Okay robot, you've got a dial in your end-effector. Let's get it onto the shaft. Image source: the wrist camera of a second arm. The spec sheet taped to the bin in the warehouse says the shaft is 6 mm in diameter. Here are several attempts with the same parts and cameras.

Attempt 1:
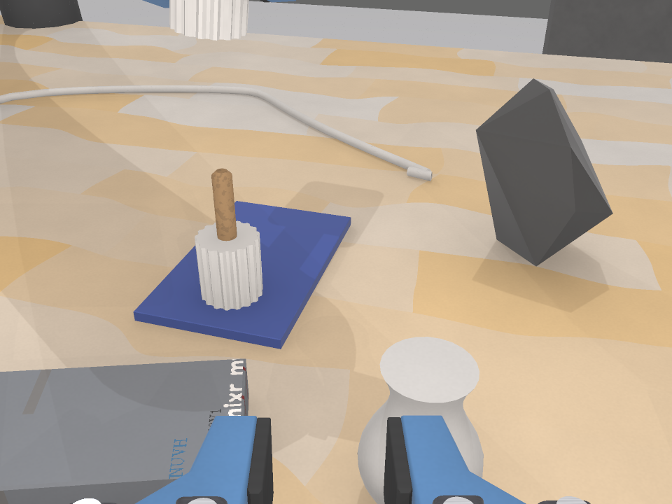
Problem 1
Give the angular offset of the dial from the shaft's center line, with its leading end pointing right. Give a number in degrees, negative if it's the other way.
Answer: -7

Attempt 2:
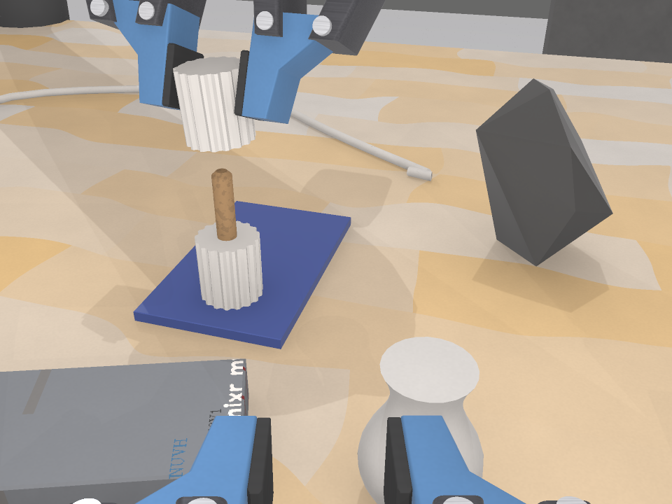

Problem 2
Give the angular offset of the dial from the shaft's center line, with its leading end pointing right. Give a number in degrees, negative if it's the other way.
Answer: +3

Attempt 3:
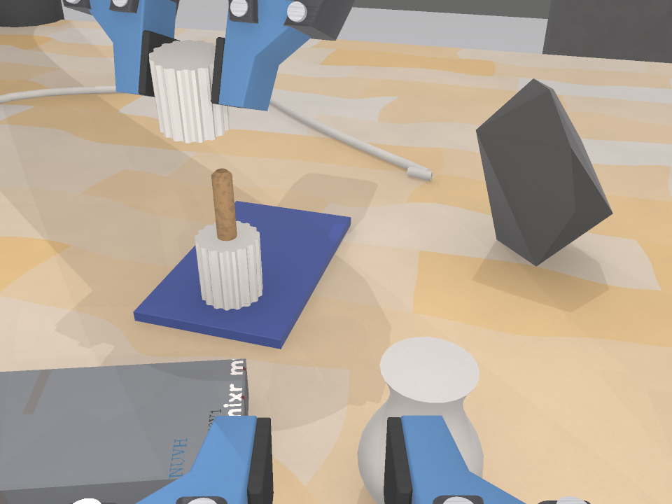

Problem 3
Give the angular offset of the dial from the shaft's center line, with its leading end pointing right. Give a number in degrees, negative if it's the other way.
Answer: 0

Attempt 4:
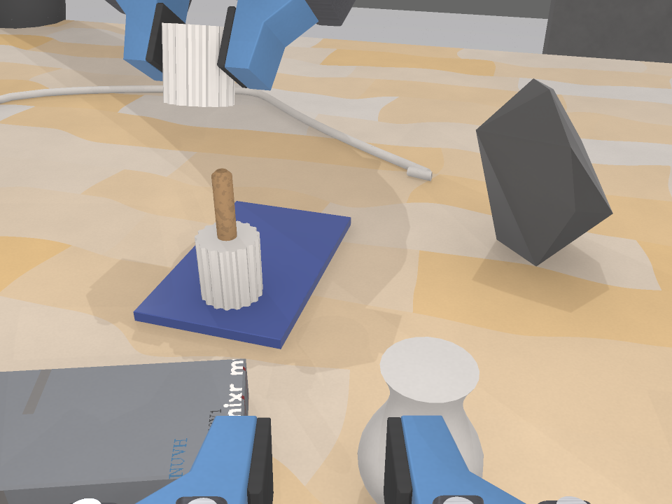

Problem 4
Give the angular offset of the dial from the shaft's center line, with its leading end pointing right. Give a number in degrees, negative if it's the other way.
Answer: -6

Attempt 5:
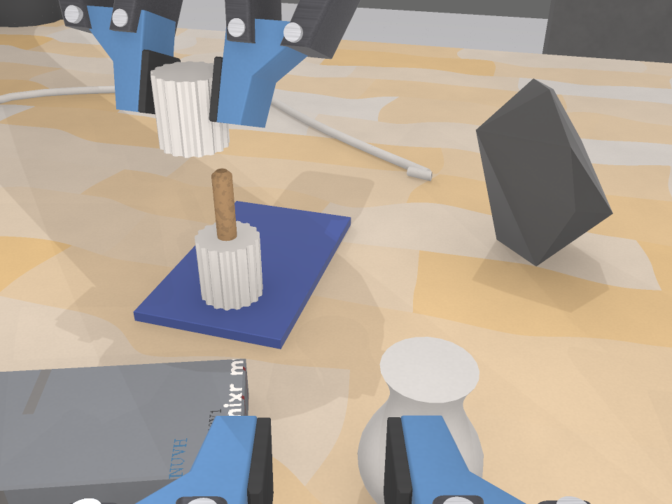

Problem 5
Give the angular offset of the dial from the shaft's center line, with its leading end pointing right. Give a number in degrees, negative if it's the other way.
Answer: -1

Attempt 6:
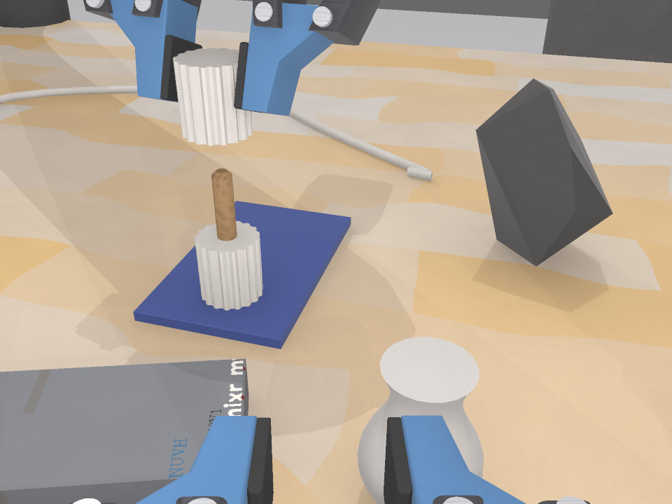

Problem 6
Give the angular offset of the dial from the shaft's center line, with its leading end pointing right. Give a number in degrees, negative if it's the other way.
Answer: 0
